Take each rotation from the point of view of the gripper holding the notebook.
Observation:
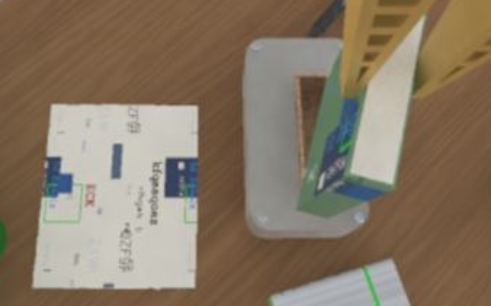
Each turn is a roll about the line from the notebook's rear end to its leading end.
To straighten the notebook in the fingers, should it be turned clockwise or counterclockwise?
counterclockwise

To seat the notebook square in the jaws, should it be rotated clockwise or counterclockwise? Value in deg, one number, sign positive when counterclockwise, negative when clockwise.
16
